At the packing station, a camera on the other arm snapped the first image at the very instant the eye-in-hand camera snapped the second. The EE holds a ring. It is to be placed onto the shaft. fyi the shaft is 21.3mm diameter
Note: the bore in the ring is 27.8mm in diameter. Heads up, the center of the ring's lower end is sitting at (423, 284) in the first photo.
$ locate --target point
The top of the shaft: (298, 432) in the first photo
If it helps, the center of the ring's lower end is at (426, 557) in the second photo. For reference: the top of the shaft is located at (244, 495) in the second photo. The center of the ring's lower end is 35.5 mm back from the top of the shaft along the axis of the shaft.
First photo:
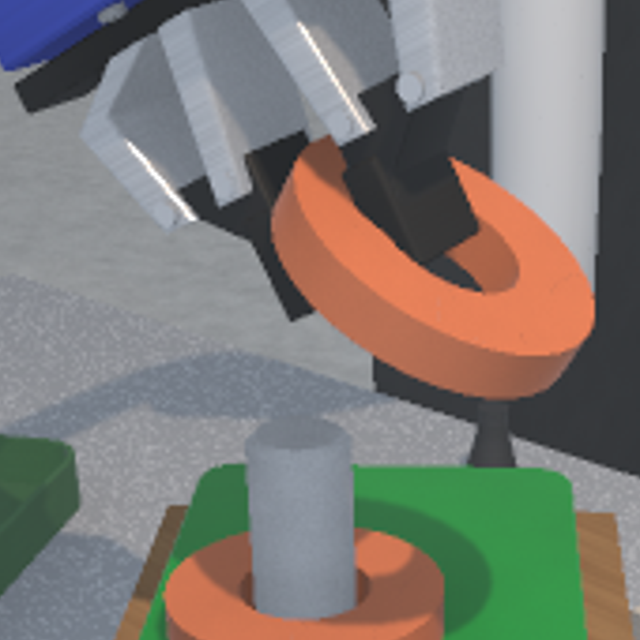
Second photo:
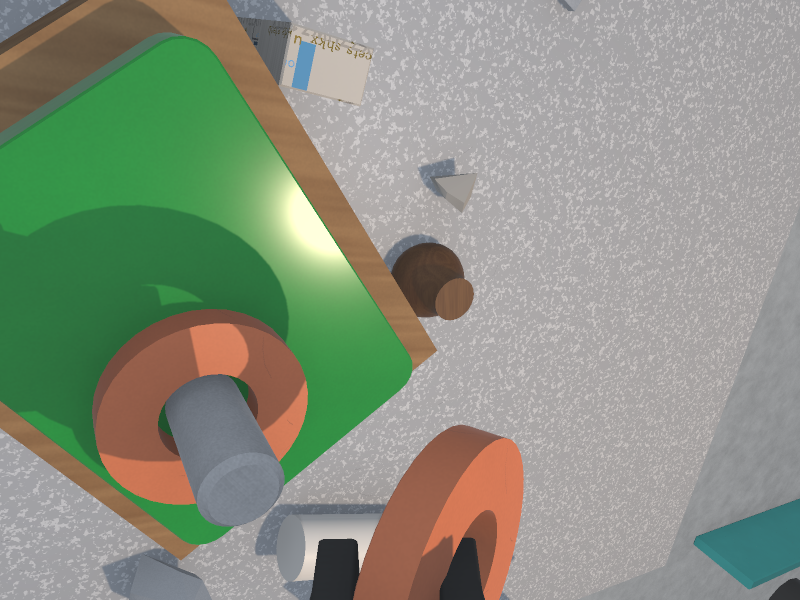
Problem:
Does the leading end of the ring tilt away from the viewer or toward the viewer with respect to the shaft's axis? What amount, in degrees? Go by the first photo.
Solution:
away, 16 deg

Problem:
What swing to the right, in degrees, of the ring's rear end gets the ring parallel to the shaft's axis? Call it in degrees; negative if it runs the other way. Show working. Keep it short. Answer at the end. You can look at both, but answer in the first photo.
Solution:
Leading end at (423, 284)
10 mm back along its center line: (449, 240)
If it were straight, that would be at (423, 228)
The difference has a component of 25.1 px to the right
At about 5.76 px/mm, that's 25.1 / 5.76 = 4.4 mm
Its rear end leans asin(4.4 / 10) = 26° that way, so its leading end points to the left
=> -26

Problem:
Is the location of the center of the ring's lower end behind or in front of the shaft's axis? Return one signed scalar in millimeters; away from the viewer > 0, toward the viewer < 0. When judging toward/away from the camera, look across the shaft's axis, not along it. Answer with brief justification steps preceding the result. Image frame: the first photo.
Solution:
The first photo: leading end at (423, 284), shaft at (298, 432)
The second photo: leading end at (426, 557), shaft at (244, 495)
Let g be the gap along the axis, d the offset away from the first photo's camera, and s the offset to the right in the first photo
s ≈ 24.0 mm
In the first photo it looks 25.4 mm out along the axis: 0.92 g + 0.4 d - 0.02 s = 25.4
In the second photo it looks 29.3 mm out along the axis: 0.67 g - 0.69 d - 0.27 s = 29.3
Solving: g = 35.6 mm, d = -17.3 mm
=> -17.3

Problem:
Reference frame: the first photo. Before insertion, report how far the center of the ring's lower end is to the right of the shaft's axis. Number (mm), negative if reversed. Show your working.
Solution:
Leading end at (423, 284), shaft at (298, 432)
Gap along the axis ≈ 35.5 mm
Pushed straight on, it lands at (423, 466)
Its miss has a component of 124.1 px to the right
Scale that way ≈ 5.18 px/mm
Offset = 124.1 / 5.18 = 24.0 mm
=> 24.0
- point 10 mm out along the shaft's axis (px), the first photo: (296, 385)
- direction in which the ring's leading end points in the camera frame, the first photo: [-0.45, 0.62, 0.64]
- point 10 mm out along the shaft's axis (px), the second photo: (256, 522)
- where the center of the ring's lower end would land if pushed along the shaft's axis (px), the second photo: (357, 460)

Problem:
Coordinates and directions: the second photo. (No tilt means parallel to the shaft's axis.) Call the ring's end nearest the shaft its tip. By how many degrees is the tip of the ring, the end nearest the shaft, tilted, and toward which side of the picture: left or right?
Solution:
29° to the left
